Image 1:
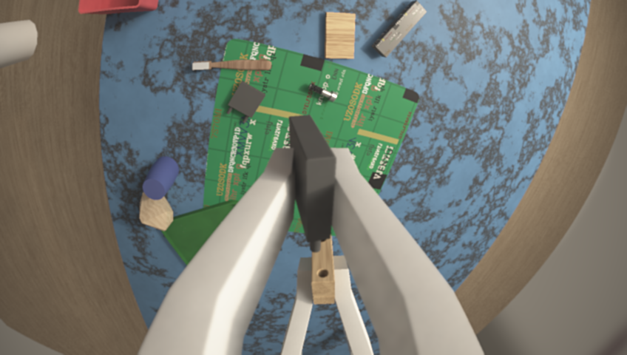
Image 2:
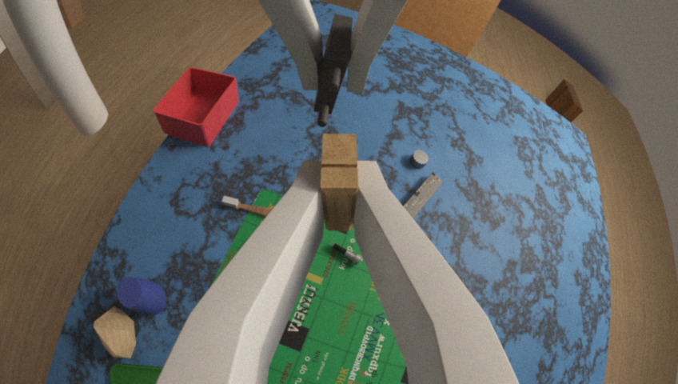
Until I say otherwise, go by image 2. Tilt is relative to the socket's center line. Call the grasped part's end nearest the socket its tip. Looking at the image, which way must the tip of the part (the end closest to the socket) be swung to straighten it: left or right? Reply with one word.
right
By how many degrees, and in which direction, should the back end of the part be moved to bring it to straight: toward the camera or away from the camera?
3°, away from the camera
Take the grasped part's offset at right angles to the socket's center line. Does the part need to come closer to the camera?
No.
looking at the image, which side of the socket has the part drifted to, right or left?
left
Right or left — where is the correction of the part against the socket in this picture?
Right
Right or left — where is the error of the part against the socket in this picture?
Left
